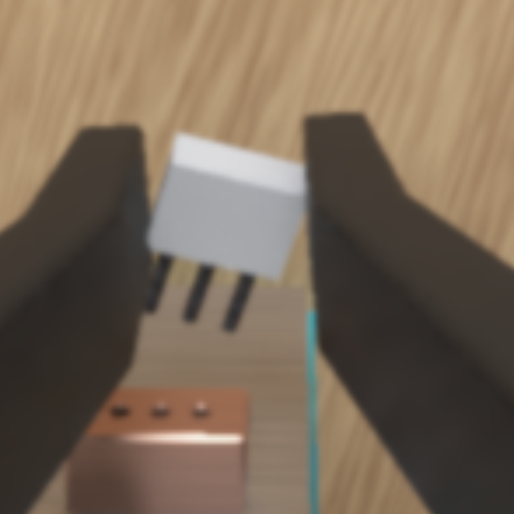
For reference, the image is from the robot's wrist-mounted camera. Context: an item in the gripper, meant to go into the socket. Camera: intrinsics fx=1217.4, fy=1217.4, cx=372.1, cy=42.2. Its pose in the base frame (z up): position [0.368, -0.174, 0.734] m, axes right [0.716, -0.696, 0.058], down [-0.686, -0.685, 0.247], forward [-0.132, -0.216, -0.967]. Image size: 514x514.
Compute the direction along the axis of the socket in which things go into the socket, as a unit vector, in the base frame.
[-0.73, -0.69, 0.00]

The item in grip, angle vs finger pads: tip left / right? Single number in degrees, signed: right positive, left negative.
-20
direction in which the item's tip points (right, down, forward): [-0.33, 0.85, 0.42]
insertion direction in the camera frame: [-0.04, 0.97, 0.24]

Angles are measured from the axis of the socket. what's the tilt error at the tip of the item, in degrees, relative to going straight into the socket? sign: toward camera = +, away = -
-15°

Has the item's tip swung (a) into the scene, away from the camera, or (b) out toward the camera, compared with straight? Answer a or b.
a
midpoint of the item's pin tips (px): (189, 318)

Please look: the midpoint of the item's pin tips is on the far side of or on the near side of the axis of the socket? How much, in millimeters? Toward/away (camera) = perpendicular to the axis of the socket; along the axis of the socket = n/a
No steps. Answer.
near side, 1 mm

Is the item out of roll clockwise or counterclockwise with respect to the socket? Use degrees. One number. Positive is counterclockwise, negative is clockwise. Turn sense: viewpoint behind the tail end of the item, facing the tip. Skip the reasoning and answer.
2

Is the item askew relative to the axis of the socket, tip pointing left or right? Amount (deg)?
left, 15°
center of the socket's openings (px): (160, 411)

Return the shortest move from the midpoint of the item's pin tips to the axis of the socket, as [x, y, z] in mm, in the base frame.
[-2.5, 2.6, -0.7]
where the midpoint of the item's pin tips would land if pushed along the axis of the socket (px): (188, 414)
